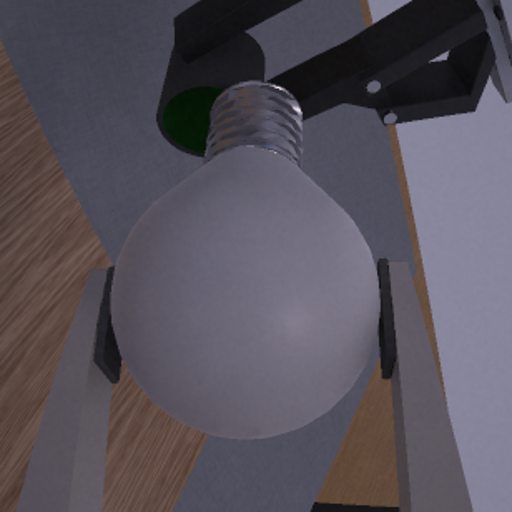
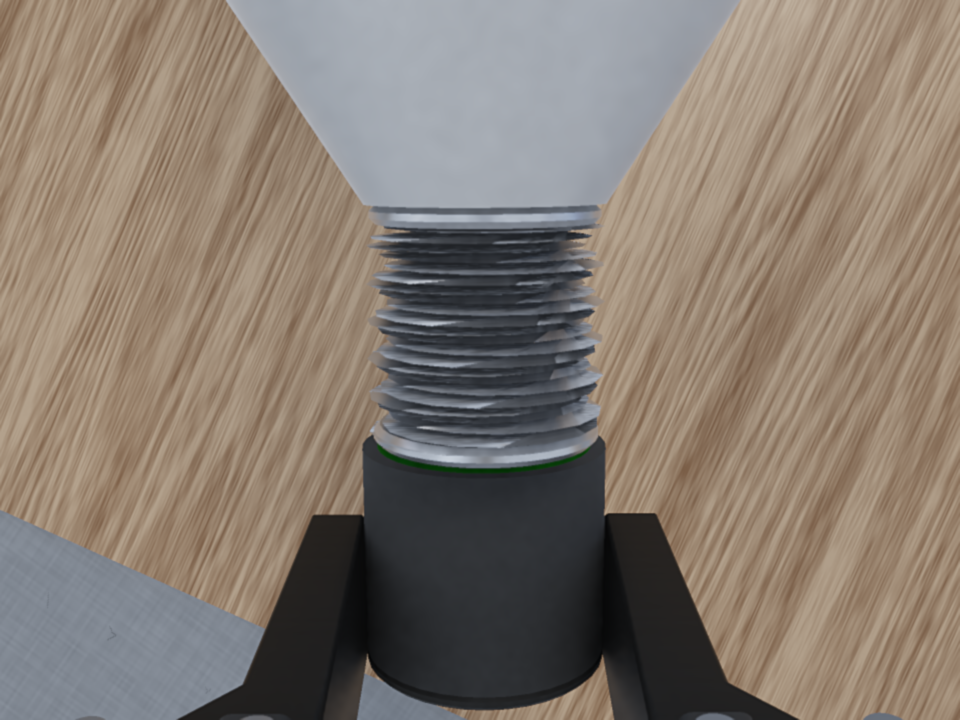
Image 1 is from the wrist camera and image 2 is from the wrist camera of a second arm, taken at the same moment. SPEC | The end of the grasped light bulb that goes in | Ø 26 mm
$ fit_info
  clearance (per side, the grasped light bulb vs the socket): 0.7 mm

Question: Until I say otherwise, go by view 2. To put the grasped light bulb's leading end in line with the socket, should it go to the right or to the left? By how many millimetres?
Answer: Left, 0.2 mm
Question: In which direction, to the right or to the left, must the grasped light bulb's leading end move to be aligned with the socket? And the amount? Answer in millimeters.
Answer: Left, 0.2 mm
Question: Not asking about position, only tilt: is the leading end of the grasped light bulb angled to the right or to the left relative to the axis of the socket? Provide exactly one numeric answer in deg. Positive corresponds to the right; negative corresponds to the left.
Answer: 0
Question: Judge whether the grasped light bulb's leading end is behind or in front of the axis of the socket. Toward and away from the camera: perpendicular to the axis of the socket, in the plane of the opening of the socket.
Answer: In front
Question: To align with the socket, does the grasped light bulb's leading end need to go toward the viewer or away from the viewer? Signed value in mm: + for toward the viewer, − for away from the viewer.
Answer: -16.7
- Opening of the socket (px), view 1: (208,121)
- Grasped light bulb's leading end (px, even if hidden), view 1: (256,113)
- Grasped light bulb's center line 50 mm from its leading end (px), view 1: (247,264)
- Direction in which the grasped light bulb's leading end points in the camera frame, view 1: [-0.03, -0.85, 0.52]
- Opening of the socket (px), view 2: (483,442)
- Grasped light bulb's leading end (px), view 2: (485,438)
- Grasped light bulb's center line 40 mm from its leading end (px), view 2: (484,68)
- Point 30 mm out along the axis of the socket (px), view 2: (482,207)
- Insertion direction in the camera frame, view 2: [0.01, 0.98, 0.18]
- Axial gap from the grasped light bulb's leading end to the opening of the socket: 5.0 mm
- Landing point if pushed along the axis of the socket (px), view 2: (486,481)
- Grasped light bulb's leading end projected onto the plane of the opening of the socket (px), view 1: (257,101)
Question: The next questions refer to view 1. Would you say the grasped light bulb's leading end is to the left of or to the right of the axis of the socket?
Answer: Right
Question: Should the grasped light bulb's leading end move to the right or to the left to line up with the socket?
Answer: Left
